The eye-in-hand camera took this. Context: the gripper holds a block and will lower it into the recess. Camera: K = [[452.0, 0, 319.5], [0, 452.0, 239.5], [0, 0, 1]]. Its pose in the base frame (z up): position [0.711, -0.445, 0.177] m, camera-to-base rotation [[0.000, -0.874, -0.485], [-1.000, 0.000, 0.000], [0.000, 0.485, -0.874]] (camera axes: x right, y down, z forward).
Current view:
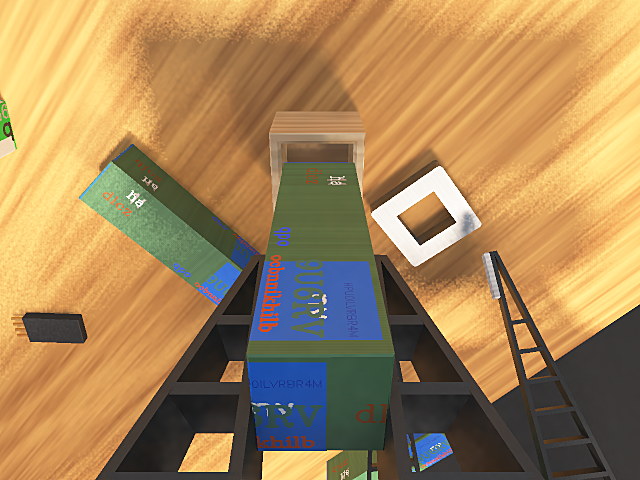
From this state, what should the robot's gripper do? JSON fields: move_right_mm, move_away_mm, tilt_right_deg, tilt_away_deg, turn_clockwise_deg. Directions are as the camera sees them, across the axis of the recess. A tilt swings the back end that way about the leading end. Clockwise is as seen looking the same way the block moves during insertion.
{"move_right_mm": -0.7, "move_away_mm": 1.0, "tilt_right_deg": 0, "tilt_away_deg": 0, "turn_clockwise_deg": 0}
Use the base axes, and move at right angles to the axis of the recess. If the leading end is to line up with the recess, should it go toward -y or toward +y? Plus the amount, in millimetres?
+y, 0.7 mm
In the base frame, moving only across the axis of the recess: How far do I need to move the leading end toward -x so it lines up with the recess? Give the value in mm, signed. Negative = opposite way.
+1.0
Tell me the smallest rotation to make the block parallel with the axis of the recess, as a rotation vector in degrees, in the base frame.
[0, 0, 0]
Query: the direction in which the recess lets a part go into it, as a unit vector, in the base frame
[0.00, 0.00, -1.00]
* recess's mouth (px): (317, 178)
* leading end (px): (319, 194)
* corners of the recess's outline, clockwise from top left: (280, 144), (353, 144), (351, 210), (283, 210)
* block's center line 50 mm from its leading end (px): (319, 286)
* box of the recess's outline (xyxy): [280, 144, 353, 210]
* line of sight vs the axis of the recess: 21.3°
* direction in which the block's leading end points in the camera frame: [0.00, -0.48, 0.87]
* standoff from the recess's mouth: 16.0 mm
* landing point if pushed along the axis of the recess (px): (319, 176)
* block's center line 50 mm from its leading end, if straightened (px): (318, 286)
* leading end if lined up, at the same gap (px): (317, 197)
